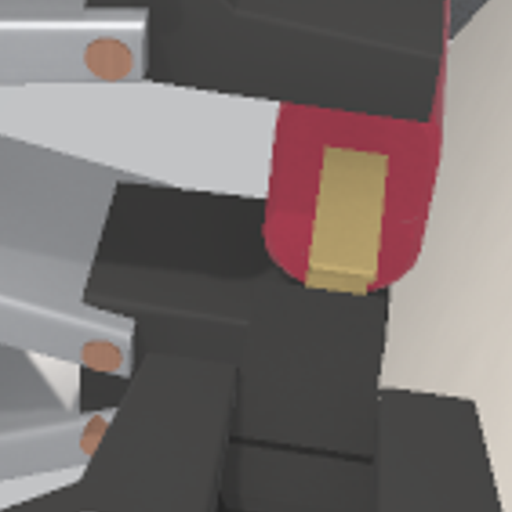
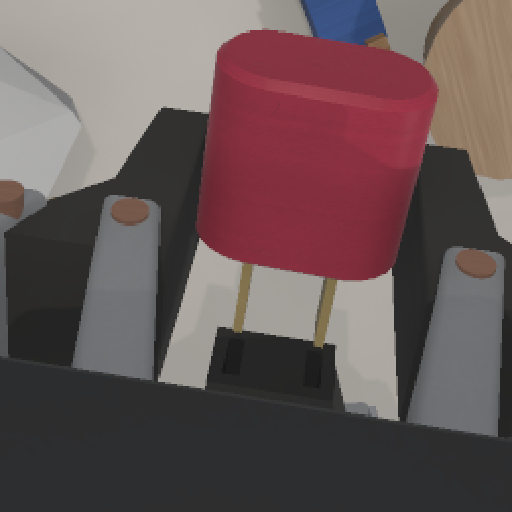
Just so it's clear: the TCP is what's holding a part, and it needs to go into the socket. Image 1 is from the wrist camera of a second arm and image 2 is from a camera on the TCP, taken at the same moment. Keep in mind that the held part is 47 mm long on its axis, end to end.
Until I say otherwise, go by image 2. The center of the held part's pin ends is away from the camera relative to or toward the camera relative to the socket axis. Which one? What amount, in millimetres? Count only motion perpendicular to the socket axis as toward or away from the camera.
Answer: away, 2 mm
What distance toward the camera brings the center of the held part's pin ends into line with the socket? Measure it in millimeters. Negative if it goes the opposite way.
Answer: 2
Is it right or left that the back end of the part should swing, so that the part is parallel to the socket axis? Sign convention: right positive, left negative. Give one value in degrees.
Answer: -2
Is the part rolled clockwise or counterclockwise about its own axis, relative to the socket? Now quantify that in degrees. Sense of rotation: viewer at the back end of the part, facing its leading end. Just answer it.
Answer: 0°
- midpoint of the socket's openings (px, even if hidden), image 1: (309, 363)
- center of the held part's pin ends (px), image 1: (333, 321)
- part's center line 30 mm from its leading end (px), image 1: (358, 123)
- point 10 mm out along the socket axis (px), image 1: (319, 289)
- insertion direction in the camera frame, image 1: [-0.14, 0.64, -0.75]
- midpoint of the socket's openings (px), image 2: (273, 362)
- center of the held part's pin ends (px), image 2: (279, 326)
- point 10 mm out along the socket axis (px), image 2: (280, 314)
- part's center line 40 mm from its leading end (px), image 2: (320, 109)
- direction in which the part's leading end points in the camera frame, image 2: [-0.13, 0.89, 0.43]
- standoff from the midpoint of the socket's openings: 6 mm
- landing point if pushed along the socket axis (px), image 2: (275, 354)
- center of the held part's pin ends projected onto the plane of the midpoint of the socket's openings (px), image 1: (328, 365)
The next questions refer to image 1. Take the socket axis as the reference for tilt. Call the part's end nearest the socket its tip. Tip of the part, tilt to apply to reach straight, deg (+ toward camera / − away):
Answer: 2°
